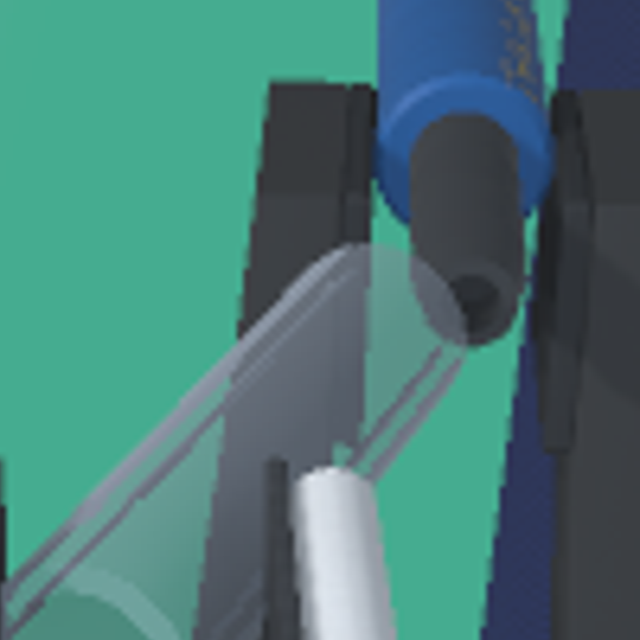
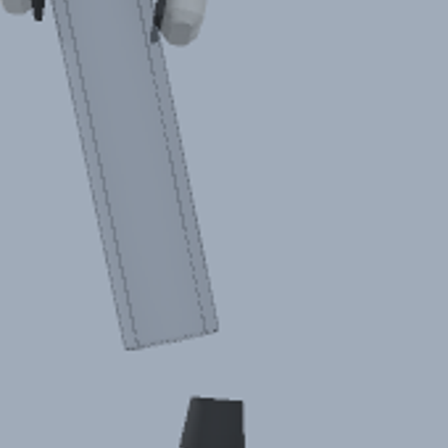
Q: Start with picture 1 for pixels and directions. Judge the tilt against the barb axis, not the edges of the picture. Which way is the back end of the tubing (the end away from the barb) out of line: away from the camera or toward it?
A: Toward it
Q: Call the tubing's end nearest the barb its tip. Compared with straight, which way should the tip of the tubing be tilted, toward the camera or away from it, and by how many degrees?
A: Toward the camera, 2°
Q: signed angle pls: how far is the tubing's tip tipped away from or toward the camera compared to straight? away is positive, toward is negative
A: +2°
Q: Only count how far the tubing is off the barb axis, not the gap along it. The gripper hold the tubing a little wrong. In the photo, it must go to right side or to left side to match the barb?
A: Right side
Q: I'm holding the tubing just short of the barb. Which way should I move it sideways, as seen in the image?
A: Right.
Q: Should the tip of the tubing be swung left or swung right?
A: It should be swung left.
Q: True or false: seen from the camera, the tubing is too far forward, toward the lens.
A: True
